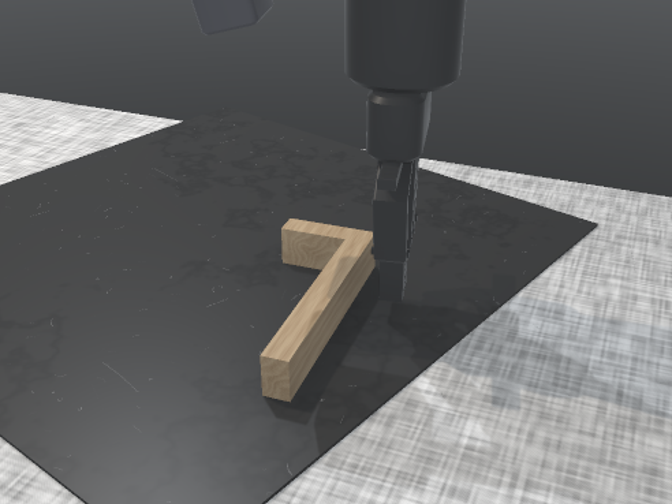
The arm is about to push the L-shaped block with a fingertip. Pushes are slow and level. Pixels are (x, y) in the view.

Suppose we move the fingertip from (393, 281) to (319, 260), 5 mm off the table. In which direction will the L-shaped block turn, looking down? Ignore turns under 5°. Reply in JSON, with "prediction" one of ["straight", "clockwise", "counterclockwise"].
{"prediction": "counterclockwise"}
